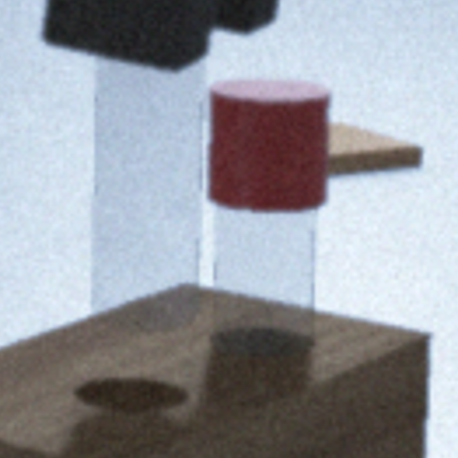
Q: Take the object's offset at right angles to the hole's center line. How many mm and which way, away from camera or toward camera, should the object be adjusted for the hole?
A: 2 mm toward the camera.
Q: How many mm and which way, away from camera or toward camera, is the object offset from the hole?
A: 2 mm away from the camera.
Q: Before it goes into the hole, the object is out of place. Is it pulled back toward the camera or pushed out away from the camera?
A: Pushed out
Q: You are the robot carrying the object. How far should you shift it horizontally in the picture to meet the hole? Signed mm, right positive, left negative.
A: -1 mm
